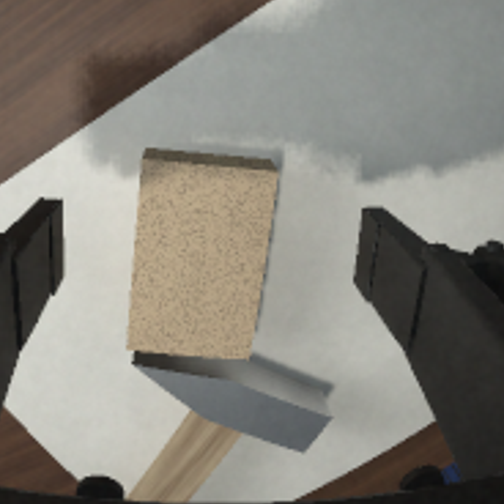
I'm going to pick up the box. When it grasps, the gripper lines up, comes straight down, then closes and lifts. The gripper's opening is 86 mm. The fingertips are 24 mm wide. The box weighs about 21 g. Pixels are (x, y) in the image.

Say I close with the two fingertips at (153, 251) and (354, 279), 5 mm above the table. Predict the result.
A finger hits the box on the way in.
